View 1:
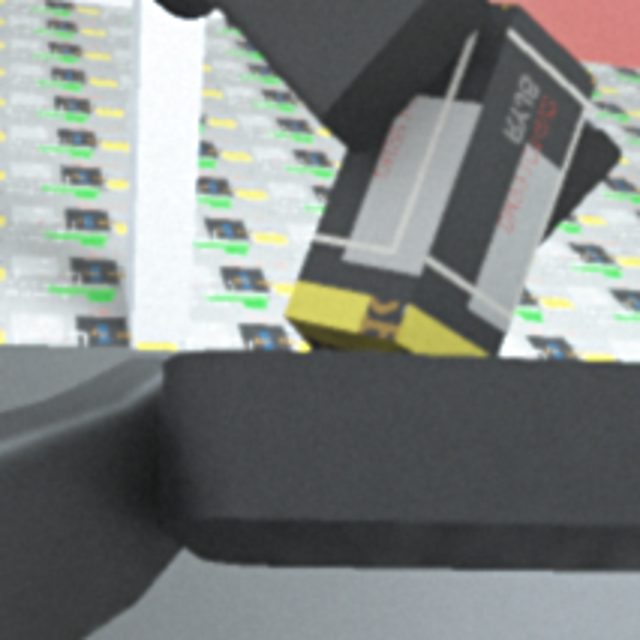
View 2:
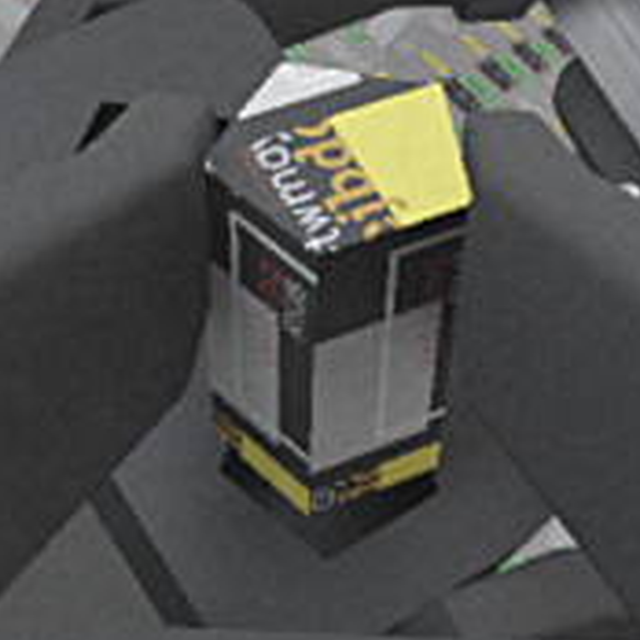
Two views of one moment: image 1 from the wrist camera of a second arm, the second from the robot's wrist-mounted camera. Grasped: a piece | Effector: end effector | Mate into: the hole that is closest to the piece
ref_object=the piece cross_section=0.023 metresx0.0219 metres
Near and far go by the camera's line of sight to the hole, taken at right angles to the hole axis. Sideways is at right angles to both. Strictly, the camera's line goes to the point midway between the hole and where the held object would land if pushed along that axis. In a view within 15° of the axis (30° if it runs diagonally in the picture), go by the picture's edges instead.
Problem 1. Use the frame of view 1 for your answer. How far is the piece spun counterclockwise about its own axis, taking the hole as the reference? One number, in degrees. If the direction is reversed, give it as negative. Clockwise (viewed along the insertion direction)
-9.5
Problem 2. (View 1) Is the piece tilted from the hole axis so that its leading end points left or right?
Left
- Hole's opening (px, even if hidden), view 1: [363, 403]
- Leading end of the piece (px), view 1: [381, 362]
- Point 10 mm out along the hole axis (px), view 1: [365, 314]
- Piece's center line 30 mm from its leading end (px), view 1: [471, 116]
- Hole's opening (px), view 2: [331, 447]
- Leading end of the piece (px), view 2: [330, 417]
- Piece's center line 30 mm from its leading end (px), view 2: [339, 218]
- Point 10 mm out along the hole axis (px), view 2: [351, 414]
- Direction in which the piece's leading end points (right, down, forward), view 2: [-0.03, 0.64, 0.77]
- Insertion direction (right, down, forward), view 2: [-0.20, 0.40, 0.90]
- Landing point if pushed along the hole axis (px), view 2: [321, 433]
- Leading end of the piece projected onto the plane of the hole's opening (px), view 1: [381, 403]
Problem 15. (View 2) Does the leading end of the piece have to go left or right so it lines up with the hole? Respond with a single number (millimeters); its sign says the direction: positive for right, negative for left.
1.6
